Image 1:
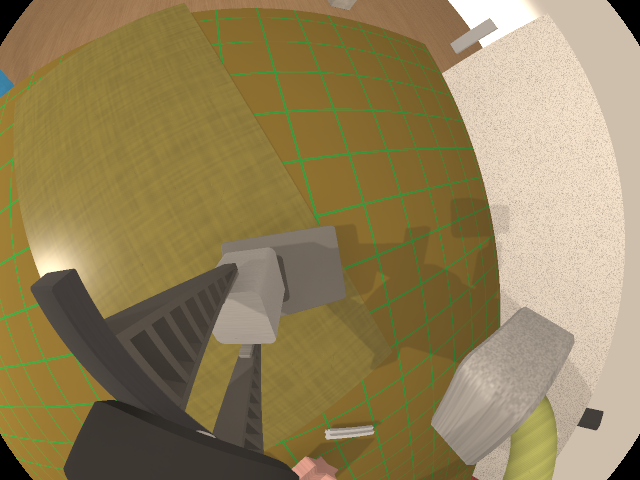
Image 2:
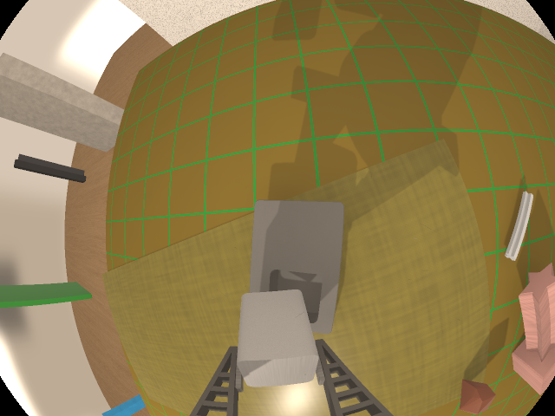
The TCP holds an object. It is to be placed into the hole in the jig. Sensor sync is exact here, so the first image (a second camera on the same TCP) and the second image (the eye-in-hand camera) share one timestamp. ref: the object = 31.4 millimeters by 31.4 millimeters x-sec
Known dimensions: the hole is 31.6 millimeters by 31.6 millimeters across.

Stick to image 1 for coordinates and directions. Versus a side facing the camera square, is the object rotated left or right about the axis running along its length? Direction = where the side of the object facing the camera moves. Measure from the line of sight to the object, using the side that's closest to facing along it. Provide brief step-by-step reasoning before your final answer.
Across its leading end, its midline runs from x=230, y=276 to x=280, y=271
Square to the camera, that would run from x=229, y=263 to x=279, y=284
So it's rolled about 35° left
So: Left
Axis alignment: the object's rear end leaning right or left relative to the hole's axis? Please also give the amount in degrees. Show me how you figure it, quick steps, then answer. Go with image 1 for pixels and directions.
Leading end at x=254, y=274
30 mm back along its center line: x=240, y=308
If it were straight, that would be at x=262, y=280
The difference has a component of 21.3 px left
At about 2.13 px/mm, that's 21.3 / 2.13 = 10.0 mm
Its rear end leans asin(10.0 / 30) = 19° that way, so its leading end points right
So: Left, 19°
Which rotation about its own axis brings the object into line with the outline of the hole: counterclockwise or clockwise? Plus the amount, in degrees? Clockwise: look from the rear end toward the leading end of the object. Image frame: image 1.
Clockwise, 3°
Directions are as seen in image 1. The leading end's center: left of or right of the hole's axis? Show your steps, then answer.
Leading end at x=254, y=274, hole at x=262, y=282
Gap along the axis ≈ 12.9 mm
Pushed straight in, it lands at x=251, y=272
Its miss has a component of 11.0 px left
Scale that way ≈ 1.55 px/mm
Offset = 11.0 / 1.55 = 7.1 mm
So: Left
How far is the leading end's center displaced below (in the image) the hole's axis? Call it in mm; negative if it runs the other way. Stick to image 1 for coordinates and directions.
-6.7
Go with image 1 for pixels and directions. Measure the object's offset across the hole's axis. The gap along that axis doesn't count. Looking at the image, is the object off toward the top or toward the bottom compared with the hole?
It's off toward the top of the image.
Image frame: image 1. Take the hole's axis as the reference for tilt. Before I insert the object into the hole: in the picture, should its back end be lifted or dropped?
Lifted
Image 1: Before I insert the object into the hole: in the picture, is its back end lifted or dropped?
Dropped
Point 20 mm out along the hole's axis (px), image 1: x=268, y=287
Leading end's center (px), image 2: x=273, y=311
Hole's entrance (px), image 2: x=293, y=297
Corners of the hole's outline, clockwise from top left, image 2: x=270, y=268, x=323, y=274, x=317, y=324, x=267, y=315
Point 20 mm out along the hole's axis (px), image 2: x=283, y=309
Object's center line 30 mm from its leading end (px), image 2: x=277, y=357
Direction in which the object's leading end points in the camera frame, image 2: [-0.08, -0.34, 0.94]
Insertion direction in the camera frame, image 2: [0.32, 0.11, 0.94]
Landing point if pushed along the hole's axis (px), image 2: x=280, y=303
